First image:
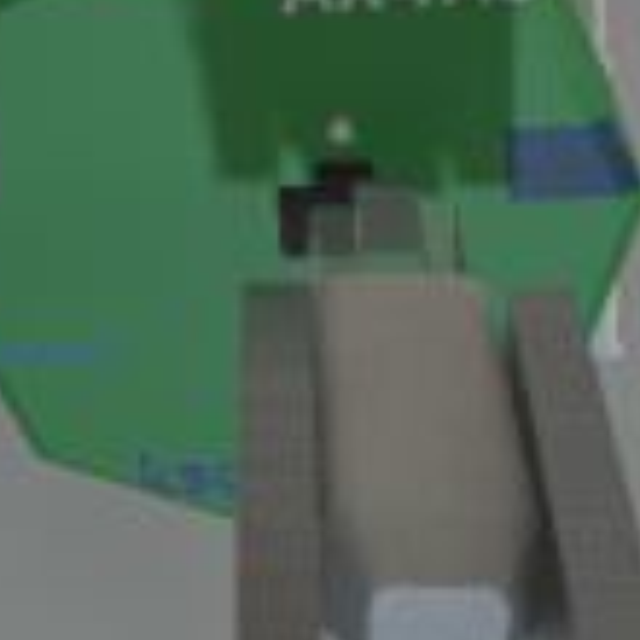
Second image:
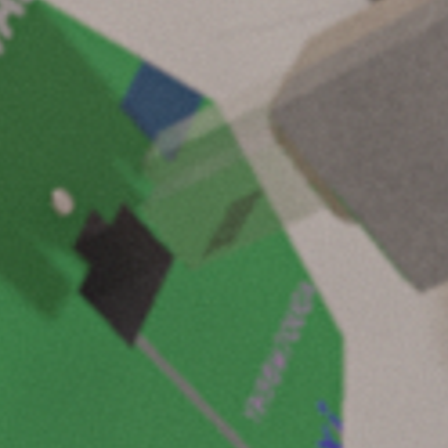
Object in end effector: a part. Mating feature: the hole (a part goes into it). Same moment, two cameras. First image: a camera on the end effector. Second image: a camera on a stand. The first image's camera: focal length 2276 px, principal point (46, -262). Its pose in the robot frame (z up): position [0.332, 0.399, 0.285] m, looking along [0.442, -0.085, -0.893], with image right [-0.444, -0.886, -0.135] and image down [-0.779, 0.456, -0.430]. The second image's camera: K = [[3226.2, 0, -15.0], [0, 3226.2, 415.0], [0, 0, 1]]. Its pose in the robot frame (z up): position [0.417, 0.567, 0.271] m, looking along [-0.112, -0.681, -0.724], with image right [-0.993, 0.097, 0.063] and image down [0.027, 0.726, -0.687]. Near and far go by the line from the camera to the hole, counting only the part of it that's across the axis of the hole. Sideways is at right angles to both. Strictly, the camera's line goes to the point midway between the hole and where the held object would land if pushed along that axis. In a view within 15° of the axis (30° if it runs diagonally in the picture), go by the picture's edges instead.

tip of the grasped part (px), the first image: (382, 240)
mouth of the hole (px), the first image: (347, 219)
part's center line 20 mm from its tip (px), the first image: (401, 376)
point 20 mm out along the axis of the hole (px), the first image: (356, 339)
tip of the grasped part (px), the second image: (188, 201)
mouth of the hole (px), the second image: (127, 274)
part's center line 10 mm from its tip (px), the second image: (281, 155)
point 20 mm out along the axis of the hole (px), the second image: (305, 182)
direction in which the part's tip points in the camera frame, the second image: [-0.69, 0.31, 0.65]
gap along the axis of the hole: 7.8 mm
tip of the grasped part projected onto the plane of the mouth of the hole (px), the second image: (122, 236)
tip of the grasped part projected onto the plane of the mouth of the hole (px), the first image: (378, 196)
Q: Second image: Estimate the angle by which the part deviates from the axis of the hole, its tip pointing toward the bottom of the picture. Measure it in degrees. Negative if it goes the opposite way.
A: -1.4
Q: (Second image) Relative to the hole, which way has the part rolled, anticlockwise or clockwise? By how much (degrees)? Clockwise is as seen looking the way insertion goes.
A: 4.3° clockwise
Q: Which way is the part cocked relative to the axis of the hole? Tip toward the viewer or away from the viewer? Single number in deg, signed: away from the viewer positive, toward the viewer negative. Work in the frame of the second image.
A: -1.8
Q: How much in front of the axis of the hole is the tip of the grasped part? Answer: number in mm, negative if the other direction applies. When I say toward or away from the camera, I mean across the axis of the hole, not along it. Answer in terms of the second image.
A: -1.7
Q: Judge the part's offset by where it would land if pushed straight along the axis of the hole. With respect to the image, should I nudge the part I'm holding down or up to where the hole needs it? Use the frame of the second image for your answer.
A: down
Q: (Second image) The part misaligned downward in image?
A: No
